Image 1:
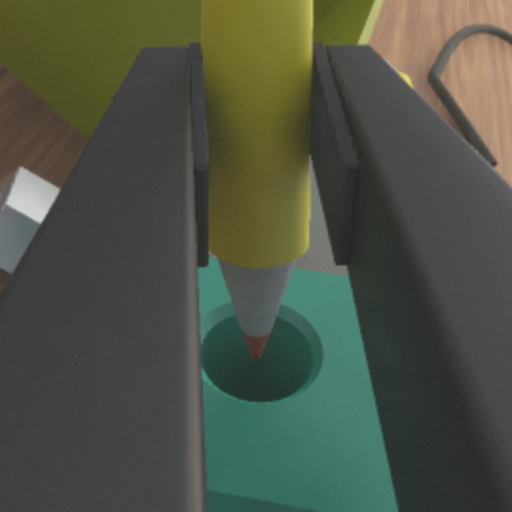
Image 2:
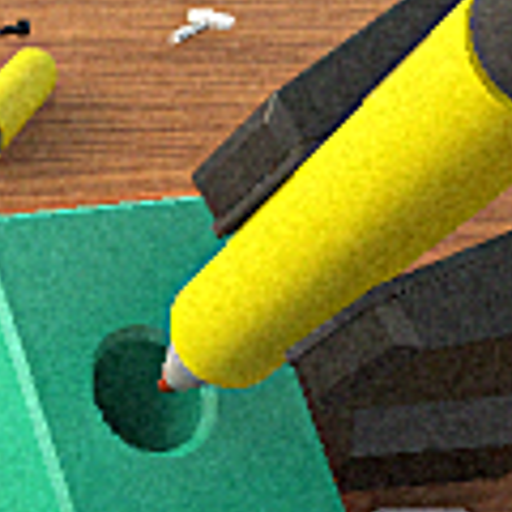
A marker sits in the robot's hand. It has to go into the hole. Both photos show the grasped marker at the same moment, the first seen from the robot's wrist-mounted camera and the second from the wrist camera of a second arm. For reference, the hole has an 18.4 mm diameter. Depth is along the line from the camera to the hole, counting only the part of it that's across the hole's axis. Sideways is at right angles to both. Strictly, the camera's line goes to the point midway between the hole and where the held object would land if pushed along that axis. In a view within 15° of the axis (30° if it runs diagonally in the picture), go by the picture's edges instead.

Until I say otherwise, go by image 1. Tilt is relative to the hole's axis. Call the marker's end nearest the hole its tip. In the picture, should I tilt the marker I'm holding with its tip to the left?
Yes

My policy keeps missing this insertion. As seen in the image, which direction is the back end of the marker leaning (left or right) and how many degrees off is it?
Left, 2 degrees

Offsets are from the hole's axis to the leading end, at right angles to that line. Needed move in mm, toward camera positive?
-2 mm

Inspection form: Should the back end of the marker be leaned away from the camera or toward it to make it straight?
The back end should be leaned 10° toward the camera.

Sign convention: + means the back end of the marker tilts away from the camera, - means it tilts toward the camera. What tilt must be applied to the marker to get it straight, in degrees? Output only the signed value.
-10

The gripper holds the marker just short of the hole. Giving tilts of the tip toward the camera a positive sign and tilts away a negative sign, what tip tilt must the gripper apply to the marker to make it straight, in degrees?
-10°
